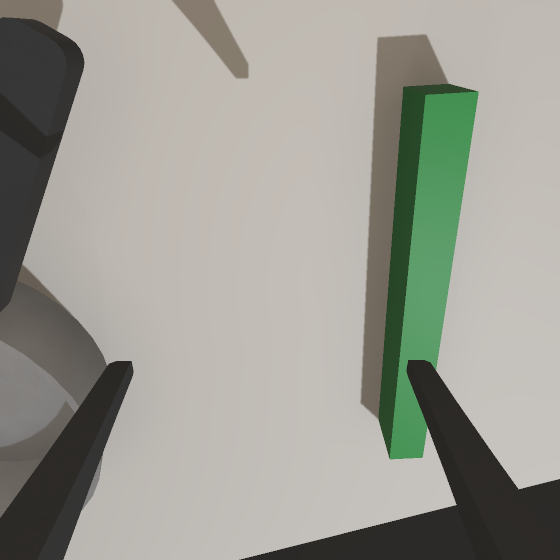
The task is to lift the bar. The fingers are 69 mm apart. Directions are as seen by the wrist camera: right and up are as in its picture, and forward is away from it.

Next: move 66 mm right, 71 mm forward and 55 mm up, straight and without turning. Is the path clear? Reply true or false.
true

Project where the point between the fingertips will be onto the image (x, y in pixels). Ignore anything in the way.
[433, 199]

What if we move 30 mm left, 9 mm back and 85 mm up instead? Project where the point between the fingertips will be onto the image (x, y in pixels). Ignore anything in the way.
[140, 5]

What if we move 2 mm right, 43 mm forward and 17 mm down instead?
[278, 391]
